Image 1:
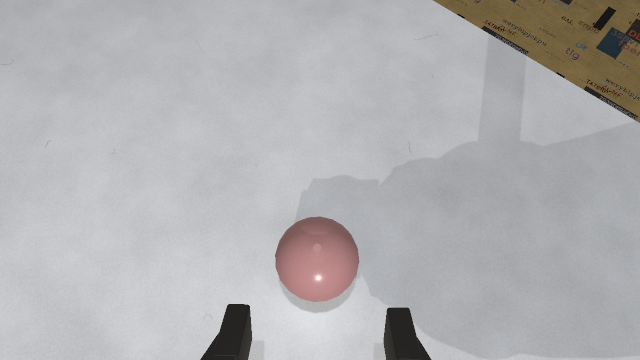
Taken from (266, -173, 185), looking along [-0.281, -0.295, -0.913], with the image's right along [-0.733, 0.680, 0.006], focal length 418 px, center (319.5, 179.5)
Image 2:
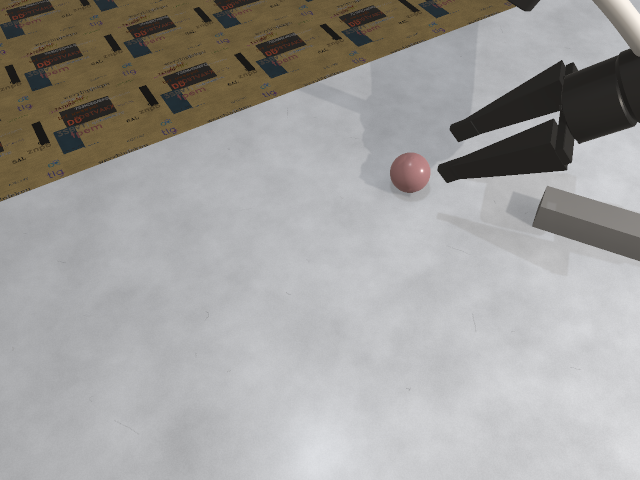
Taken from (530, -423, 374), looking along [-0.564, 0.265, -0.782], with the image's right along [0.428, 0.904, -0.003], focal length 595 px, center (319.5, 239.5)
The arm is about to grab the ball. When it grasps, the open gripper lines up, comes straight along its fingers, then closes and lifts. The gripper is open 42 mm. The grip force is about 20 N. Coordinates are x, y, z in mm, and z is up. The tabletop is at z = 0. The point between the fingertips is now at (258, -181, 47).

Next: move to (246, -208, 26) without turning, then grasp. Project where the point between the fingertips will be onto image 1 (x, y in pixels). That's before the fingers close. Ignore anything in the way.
(293, 252)

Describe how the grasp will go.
A finger hits the ball on the way in.

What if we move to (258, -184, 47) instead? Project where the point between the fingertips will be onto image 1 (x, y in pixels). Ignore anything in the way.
(311, 316)
